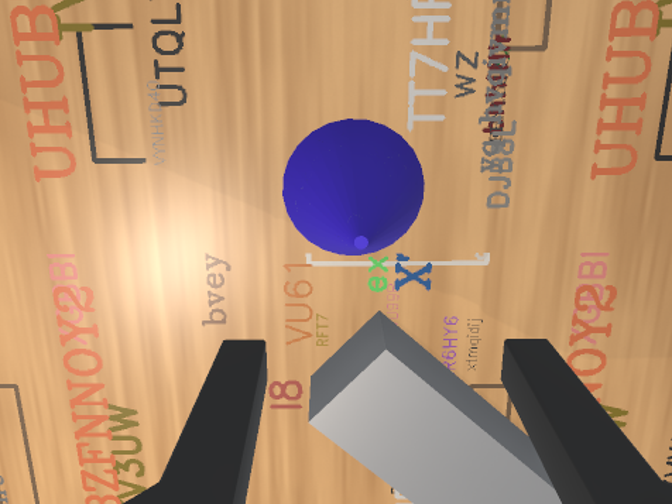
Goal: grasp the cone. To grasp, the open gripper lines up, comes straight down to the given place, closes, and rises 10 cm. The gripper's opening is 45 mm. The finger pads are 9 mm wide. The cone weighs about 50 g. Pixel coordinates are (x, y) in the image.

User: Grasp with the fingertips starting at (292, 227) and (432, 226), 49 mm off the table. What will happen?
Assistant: It's held firmly, and lifts cleanly.
